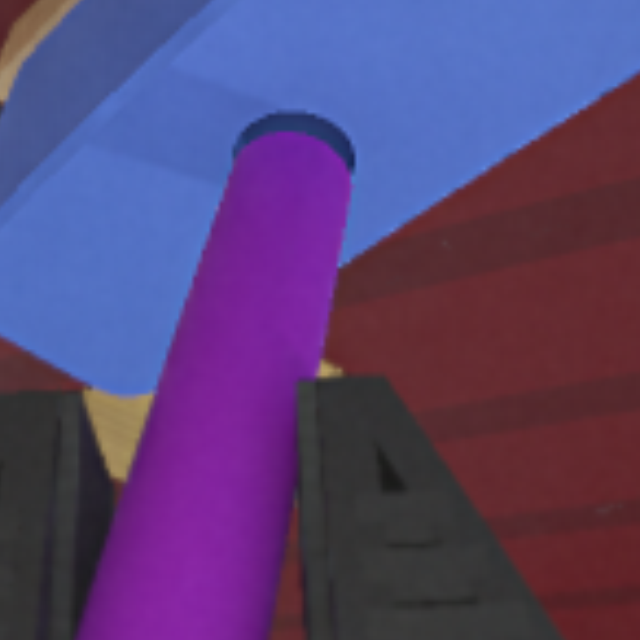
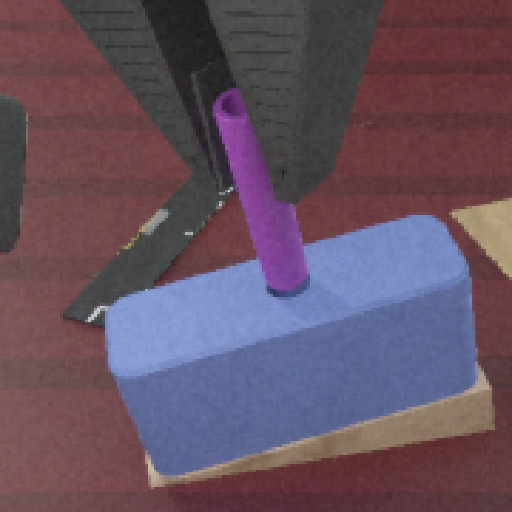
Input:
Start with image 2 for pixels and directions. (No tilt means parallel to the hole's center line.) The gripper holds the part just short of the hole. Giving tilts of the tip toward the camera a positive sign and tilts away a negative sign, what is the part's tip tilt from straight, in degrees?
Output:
-9.7°
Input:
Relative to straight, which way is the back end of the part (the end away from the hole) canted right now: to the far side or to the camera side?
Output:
Camera side
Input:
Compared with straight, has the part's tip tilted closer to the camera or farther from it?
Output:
Farther from the camera.
